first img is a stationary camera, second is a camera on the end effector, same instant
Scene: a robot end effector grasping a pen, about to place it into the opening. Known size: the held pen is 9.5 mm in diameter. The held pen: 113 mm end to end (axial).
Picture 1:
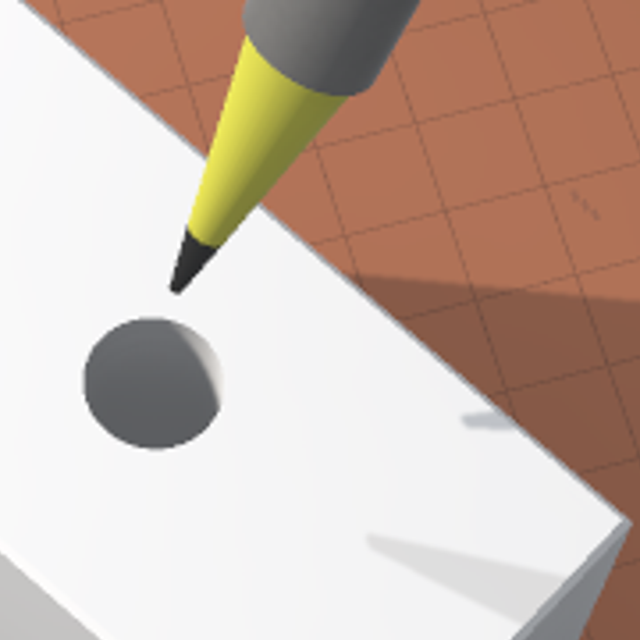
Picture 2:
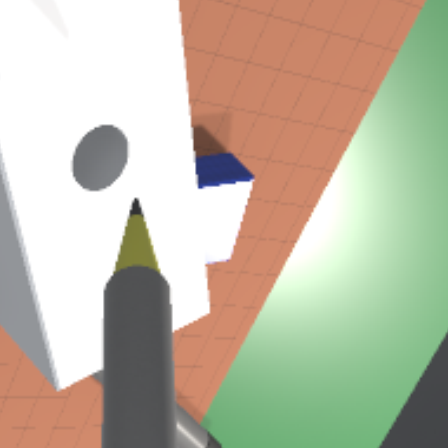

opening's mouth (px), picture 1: x=153, y=383
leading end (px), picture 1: x=175, y=289
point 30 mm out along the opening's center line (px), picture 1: x=165, y=189
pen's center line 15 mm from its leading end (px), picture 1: x=262, y=130
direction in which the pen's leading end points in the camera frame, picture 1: [-0.44, 0.53, 0.72]
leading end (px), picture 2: x=135, y=201
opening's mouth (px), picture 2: x=100, y=158
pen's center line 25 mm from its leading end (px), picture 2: x=137, y=305
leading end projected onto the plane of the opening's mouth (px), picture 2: x=92, y=161
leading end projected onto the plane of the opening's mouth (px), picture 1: x=169, y=371

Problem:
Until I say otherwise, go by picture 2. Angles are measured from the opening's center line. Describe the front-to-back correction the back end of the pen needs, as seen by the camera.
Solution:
Leaning away from the camera

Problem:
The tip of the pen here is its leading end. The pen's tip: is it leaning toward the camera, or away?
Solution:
away

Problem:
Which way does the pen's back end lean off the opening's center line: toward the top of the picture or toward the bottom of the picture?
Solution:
down

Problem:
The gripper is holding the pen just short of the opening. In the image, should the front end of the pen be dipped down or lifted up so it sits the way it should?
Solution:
down
